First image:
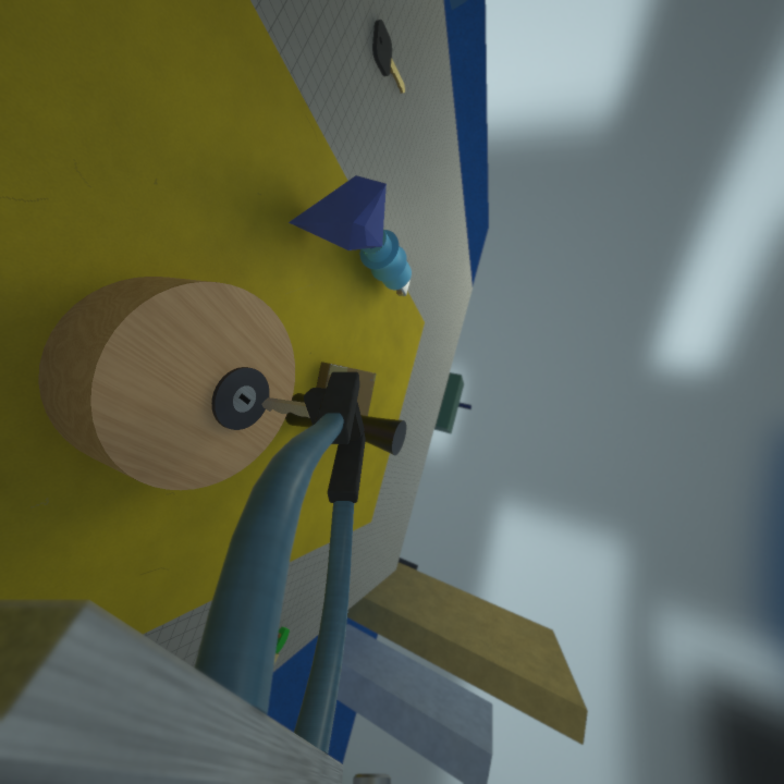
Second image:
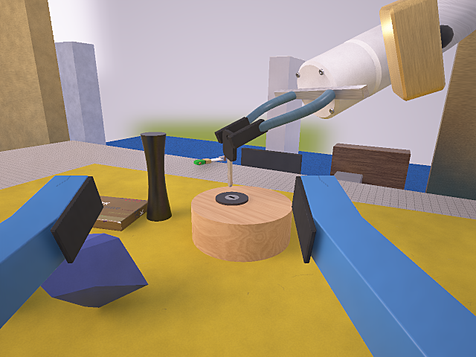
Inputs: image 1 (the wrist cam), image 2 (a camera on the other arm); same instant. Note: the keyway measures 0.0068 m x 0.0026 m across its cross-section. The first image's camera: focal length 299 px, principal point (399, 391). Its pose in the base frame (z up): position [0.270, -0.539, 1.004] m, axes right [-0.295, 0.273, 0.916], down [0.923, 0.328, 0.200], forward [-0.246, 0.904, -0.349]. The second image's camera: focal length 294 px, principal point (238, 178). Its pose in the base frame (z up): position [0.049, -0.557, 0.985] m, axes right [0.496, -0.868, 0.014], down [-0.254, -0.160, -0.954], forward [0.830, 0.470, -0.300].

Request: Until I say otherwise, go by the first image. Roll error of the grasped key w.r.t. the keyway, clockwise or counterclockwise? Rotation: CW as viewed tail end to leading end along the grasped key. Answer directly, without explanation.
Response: Clockwise

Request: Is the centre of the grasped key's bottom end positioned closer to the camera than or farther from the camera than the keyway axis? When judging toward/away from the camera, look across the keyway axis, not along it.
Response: Farther

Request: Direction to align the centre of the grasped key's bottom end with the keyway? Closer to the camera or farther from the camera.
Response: Closer

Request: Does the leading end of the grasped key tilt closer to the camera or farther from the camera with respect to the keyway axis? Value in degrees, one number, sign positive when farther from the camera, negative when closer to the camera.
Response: 1
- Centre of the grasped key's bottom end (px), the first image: (264, 404)
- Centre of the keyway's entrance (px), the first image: (244, 399)
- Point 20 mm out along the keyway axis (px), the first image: (278, 408)
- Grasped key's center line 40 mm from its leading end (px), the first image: (338, 415)
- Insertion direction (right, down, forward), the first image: [-0.92, -0.20, 0.35]
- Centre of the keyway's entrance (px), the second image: (231, 197)
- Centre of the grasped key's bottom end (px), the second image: (230, 186)
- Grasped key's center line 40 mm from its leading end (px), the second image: (229, 143)
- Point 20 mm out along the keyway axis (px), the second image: (232, 176)
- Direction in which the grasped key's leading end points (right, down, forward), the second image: [0.00, 0.92, 0.39]
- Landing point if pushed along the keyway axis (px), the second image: (229, 197)
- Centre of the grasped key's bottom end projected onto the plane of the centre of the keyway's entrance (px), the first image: (248, 399)
